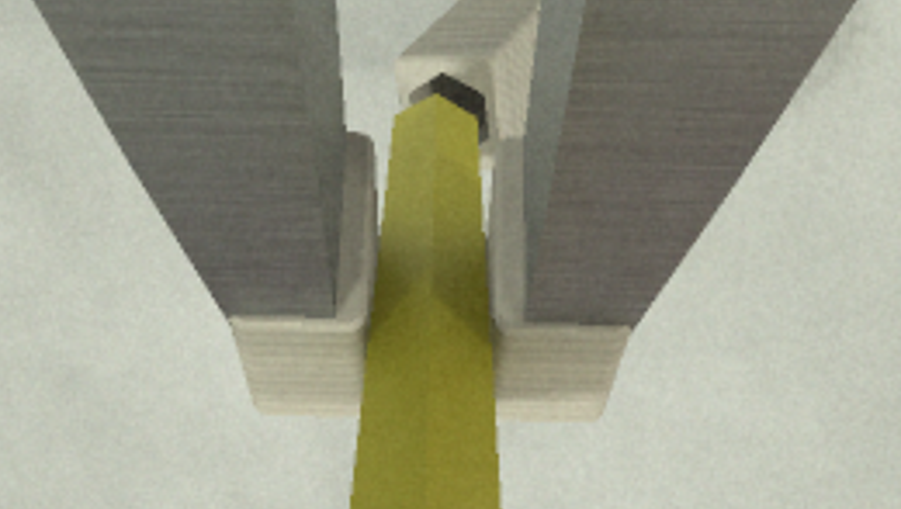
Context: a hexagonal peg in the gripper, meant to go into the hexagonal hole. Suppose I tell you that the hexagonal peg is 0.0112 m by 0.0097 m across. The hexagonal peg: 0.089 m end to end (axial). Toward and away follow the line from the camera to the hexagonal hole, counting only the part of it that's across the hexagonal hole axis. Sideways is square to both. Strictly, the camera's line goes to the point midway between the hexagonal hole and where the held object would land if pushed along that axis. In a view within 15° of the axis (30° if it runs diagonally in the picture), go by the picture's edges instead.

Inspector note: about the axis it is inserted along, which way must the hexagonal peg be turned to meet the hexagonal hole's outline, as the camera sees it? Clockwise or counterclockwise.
counterclockwise
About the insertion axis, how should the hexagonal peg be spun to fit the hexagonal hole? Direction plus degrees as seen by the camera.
CCW 9°
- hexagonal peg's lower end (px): (434, 139)
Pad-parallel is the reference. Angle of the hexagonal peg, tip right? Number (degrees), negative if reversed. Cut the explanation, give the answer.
0
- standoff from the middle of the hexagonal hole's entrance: 8.1 mm
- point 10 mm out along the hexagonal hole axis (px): (418, 149)
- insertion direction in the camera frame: [0.37, -0.52, 0.77]
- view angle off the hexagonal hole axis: 32°
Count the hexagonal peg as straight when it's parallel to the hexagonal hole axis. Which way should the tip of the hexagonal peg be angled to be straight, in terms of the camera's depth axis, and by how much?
Toward the camera, 18°
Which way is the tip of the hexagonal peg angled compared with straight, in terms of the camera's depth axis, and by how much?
Away from the camera, 18°
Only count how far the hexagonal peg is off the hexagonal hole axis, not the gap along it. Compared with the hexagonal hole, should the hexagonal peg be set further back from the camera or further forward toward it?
Further back
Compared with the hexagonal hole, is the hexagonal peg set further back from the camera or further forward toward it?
Further forward
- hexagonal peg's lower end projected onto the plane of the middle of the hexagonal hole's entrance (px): (459, 112)
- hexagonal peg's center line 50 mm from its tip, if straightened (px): (225, 373)
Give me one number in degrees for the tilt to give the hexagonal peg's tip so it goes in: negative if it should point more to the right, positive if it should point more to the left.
-13°
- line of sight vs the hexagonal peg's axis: 20°
